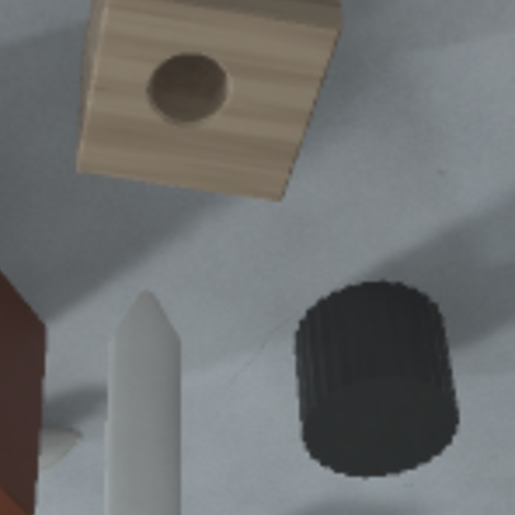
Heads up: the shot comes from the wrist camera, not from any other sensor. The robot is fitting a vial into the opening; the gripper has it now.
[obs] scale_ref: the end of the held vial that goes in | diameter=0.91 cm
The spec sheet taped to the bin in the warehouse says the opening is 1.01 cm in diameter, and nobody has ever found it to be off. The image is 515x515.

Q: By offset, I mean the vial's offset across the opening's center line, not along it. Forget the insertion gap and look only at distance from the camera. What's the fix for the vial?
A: Move it toward the camera.
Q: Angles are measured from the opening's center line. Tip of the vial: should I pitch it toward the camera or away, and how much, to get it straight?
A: Away, 4°
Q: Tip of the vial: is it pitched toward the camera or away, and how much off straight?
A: Toward, 4°
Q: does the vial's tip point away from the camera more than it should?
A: no
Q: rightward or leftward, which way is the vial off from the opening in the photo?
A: leftward
